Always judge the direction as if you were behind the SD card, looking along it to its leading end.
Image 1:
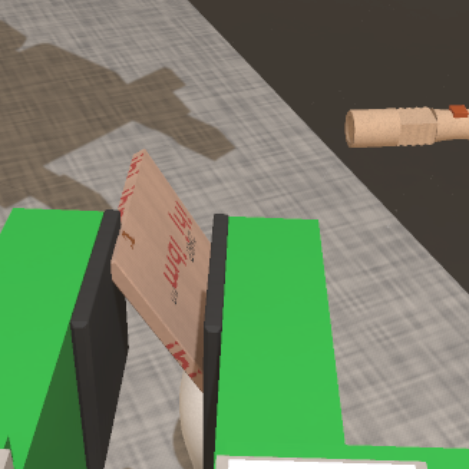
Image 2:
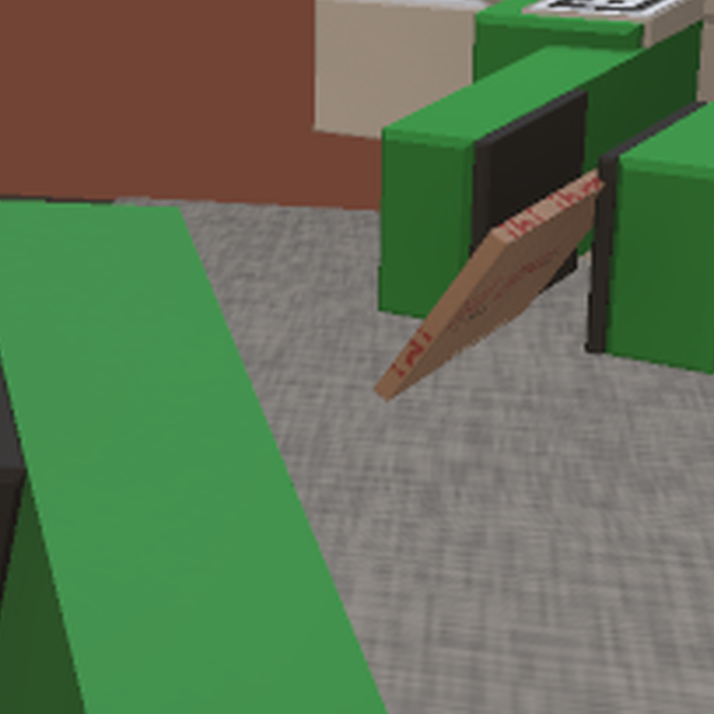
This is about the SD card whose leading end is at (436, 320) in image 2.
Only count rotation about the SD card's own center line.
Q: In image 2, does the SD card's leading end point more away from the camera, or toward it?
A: Toward
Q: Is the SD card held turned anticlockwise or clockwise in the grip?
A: Anticlockwise
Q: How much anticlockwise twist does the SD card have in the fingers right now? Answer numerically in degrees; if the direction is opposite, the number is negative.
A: 32
